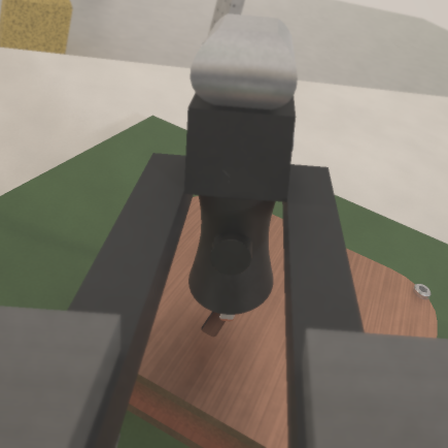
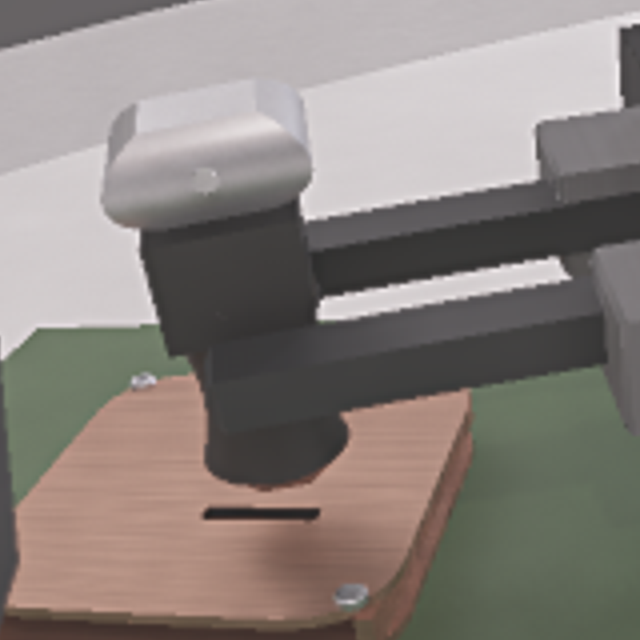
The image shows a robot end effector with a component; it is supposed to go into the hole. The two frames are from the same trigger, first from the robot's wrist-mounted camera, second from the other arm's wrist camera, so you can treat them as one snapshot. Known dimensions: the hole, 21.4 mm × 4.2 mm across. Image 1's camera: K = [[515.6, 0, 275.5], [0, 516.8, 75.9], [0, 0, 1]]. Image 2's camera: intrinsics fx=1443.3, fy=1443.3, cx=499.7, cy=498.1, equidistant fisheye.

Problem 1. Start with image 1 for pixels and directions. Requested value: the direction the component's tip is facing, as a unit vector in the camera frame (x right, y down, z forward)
[-0.09, 0.96, 0.28]
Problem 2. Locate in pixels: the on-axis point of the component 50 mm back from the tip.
(243, 118)
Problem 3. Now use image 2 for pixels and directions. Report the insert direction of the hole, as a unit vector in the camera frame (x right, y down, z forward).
[0.08, 0.86, 0.50]
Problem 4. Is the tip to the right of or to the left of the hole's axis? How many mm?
Right, 5.2 mm
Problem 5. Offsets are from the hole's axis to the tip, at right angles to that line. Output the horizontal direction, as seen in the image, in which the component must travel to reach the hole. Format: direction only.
left
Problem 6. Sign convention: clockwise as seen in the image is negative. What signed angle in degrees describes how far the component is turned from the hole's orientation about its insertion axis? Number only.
19
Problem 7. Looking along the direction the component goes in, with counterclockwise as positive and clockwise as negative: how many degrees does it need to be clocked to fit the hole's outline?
-19°
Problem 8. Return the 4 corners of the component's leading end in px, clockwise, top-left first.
(261, 487), (311, 478), (311, 483), (262, 492)
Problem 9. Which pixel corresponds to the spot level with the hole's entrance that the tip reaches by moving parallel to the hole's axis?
(290, 507)
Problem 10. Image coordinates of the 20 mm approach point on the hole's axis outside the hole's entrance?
(240, 408)
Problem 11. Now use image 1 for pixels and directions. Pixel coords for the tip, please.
(229, 308)
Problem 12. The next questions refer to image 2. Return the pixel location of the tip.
(286, 485)
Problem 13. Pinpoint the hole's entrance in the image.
(260, 513)
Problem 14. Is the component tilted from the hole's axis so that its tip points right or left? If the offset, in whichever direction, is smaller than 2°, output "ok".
Right
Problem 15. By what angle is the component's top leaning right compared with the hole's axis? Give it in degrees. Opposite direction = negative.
-3
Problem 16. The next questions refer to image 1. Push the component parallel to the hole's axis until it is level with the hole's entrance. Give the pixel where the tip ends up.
(224, 322)
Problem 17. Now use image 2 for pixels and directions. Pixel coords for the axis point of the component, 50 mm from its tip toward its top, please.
(224, 233)
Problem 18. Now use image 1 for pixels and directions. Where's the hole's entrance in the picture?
(225, 306)
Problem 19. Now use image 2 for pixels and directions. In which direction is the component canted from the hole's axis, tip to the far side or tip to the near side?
Far side
